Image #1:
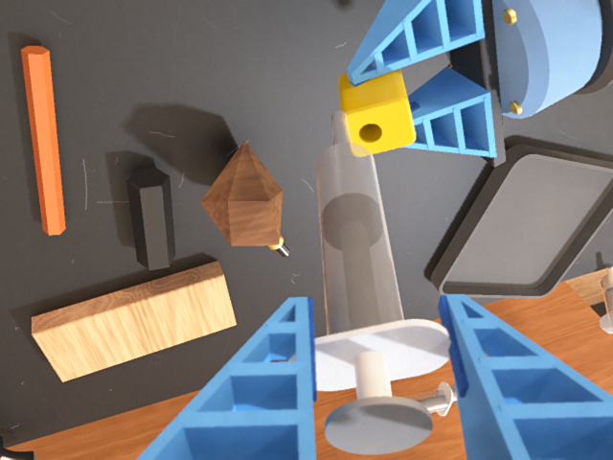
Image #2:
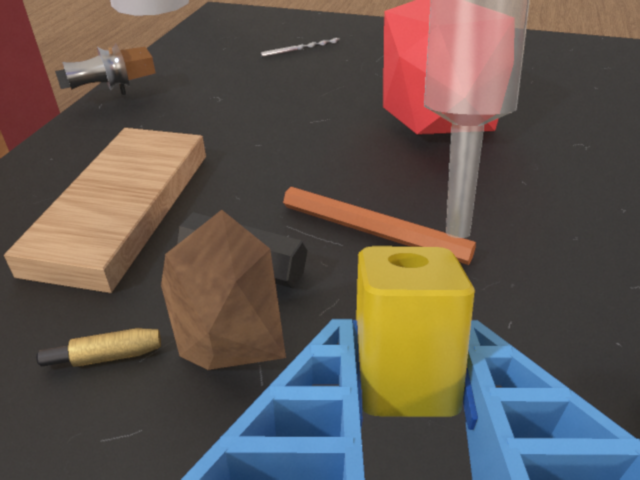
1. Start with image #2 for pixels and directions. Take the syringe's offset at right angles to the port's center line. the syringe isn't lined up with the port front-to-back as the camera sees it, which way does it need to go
forward, toward the camera
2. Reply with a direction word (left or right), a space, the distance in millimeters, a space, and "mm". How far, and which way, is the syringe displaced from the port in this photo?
right 9.0 mm
